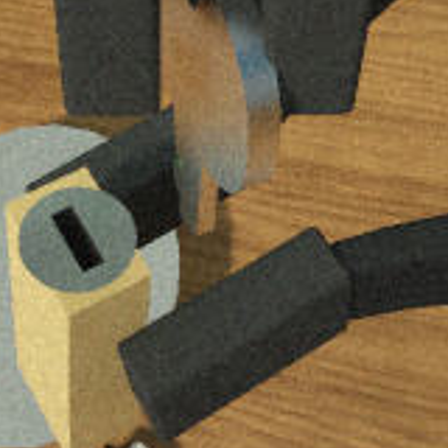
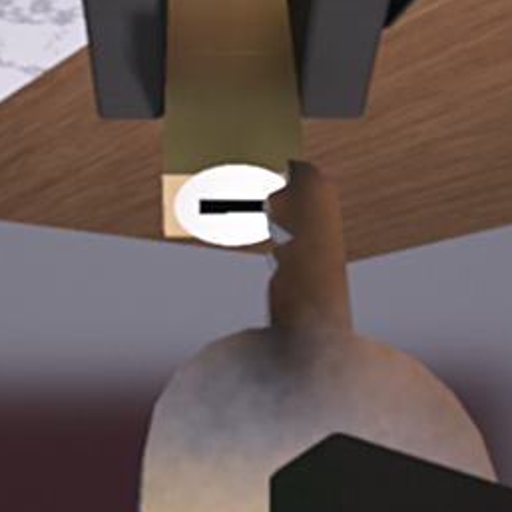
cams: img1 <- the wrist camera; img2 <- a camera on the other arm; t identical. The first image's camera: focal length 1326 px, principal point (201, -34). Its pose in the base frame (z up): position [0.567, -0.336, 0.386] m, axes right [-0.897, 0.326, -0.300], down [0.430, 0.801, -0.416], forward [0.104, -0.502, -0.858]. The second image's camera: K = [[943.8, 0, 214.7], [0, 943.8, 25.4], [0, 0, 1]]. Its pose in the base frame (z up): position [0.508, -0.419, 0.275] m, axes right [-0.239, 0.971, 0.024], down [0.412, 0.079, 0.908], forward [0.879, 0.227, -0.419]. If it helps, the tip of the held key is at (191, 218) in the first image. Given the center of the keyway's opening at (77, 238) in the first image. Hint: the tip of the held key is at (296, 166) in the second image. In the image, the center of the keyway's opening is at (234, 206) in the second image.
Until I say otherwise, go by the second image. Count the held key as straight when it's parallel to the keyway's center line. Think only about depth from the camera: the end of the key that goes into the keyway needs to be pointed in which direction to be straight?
Away from the camera

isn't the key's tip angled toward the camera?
yes

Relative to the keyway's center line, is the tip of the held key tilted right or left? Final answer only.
Right

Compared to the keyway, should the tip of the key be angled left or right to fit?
Left.

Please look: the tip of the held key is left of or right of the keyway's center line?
Right

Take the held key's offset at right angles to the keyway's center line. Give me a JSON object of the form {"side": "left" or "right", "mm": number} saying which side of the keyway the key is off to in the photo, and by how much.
{"side": "right", "mm": 7}

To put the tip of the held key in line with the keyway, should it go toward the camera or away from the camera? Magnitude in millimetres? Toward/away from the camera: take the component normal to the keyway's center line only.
Away, 11 mm

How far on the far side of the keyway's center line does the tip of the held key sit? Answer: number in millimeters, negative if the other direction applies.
-11

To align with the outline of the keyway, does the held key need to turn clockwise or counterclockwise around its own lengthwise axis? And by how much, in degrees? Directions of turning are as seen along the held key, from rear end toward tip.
Counterclockwise, 8.3°

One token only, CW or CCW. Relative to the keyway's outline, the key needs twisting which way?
CCW
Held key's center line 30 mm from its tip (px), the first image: (201, 56)
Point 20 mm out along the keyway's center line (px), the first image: (77, 142)
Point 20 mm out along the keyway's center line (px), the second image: (241, 370)
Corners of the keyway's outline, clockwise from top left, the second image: (197, 198), (271, 197), (270, 213), (197, 214)
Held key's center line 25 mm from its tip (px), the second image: (314, 404)
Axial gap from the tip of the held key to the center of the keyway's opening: 4 mm
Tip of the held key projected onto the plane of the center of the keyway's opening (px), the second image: (293, 136)
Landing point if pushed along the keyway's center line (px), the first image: (189, 237)
